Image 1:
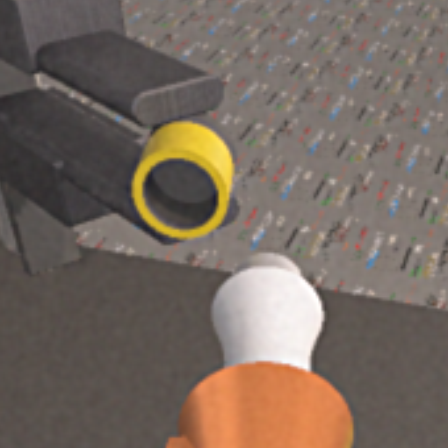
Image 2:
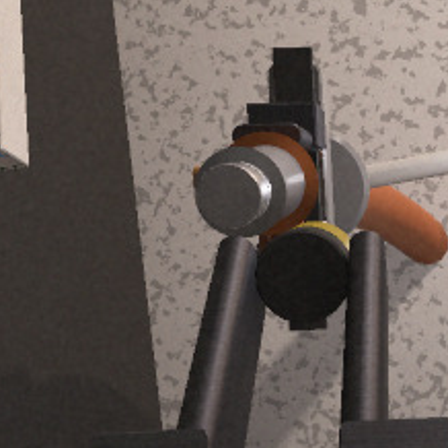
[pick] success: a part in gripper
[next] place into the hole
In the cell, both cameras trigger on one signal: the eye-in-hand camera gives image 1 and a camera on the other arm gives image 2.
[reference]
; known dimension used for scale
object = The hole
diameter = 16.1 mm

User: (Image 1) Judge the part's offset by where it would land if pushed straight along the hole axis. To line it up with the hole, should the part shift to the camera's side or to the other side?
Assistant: the camera's side
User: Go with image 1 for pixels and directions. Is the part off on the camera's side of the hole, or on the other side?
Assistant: the other side
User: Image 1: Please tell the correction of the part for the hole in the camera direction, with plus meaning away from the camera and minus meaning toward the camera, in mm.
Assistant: -15 mm
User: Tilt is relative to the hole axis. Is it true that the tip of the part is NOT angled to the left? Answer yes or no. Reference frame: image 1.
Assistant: no
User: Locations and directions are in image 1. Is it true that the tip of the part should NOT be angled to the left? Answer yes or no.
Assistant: yes
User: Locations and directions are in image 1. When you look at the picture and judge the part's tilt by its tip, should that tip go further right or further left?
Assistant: The tip should go further right.
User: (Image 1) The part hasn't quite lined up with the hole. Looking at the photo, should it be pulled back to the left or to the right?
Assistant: It should be pulled back to the left.
